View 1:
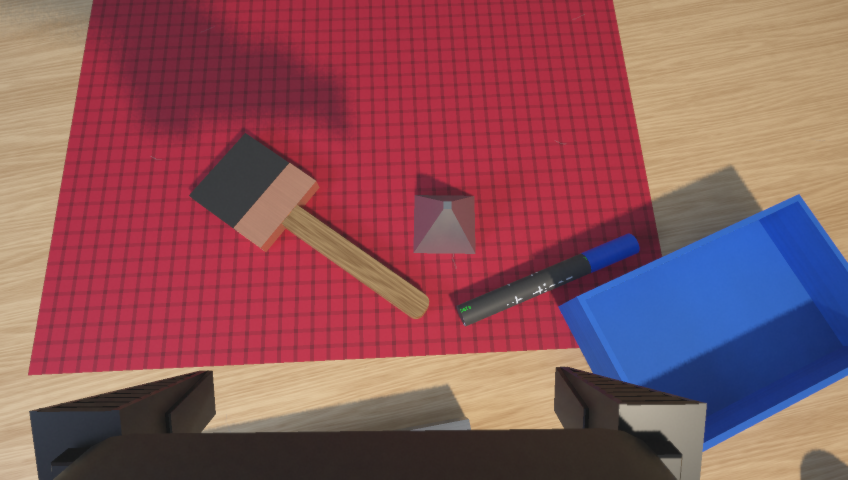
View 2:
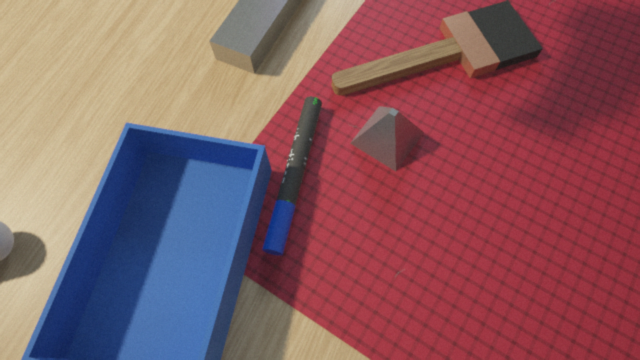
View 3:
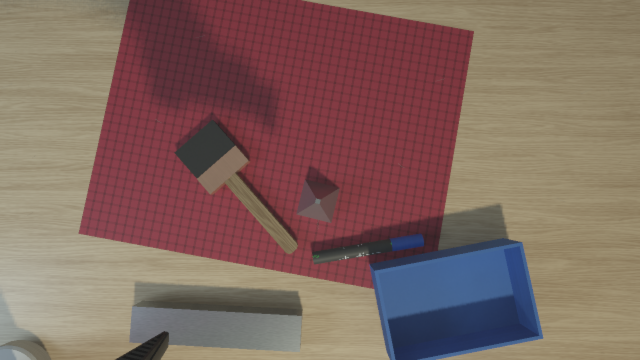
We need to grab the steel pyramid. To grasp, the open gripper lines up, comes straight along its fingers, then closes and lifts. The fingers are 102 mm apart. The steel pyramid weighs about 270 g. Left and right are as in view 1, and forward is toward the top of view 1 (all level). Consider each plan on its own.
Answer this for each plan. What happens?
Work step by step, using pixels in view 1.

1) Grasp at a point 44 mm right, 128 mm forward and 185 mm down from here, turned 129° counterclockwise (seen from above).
Open fingertips: (422, 156) and (511, 257)
Their height above the table: 17 mm
Way in: clear.
The fingers overlap it by 7 mm from their tips.
They meet a corner or a slope.
That's too steep for friction to hold.
Answer: It slips out of the fingers as they lift.

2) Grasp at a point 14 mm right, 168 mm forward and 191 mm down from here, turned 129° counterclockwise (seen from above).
Open fingertips: (384, 114) and (467, 208)
Their height above the table: 11 mm
Way in: a finger hits the steel pyramid at (464, 208).
Answer: A finger hits the steel pyramid on the way in.
